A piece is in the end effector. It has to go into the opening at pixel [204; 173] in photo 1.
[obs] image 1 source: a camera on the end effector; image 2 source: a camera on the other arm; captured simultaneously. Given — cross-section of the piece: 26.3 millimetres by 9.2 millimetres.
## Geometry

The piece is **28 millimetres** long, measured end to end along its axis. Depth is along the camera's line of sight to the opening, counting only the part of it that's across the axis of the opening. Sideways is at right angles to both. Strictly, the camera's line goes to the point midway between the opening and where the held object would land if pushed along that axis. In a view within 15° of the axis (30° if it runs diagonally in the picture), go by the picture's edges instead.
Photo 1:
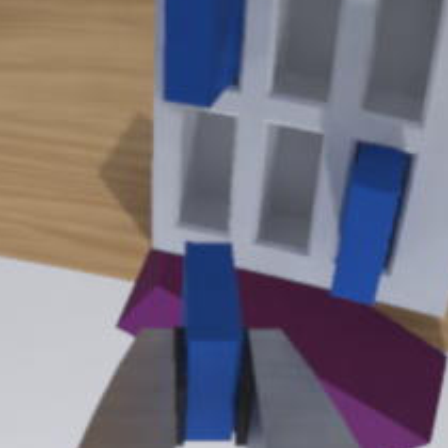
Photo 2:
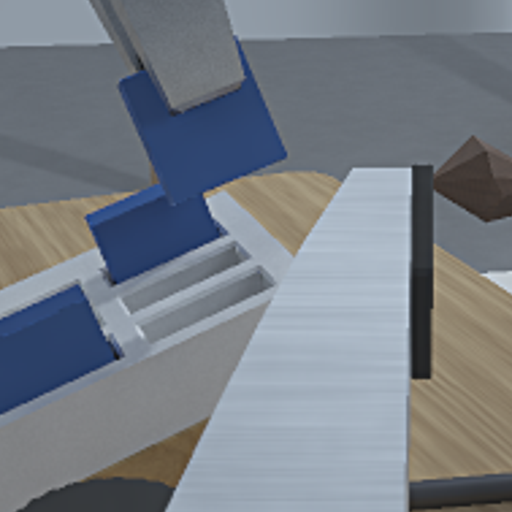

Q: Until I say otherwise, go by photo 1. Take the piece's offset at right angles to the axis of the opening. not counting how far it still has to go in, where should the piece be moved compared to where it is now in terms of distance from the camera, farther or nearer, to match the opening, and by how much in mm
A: nearer, 11.7 mm
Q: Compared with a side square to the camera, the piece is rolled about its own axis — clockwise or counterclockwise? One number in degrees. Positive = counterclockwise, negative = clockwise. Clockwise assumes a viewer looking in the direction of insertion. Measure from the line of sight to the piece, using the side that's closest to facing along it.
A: -6
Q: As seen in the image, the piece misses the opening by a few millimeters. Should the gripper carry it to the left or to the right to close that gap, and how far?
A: To the left, 12.9 mm
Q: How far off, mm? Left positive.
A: -12.9 mm
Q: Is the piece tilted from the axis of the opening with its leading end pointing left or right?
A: Left
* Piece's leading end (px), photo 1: (205, 293)
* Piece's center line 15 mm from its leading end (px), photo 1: (208, 343)
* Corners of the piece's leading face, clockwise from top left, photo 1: (184, 240), (232, 241), (223, 341), (180, 341)
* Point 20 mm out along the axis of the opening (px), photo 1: (173, 220)
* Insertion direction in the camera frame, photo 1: [0.34, -0.66, 0.67]
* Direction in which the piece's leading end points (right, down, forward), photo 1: [0.00, -0.72, 0.69]
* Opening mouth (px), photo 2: (205, 304)
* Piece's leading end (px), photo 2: (229, 182)
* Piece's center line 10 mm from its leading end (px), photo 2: (210, 139)
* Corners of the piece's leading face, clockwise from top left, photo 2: (170, 206), (280, 160), (288, 157), (175, 205)
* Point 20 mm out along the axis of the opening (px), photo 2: (171, 223)
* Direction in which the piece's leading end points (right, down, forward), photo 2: [0.38, 0.91, 0.13]
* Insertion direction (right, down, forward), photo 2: [0.27, 0.85, 0.46]
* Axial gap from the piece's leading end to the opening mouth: 20.4 mm
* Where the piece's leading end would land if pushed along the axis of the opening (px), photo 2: (260, 262)
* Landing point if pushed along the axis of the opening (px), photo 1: (233, 241)
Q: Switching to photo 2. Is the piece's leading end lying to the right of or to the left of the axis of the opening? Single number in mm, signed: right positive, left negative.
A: 14.5
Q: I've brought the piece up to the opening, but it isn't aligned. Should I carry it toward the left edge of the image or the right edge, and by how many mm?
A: The left edge, 14.5 mm
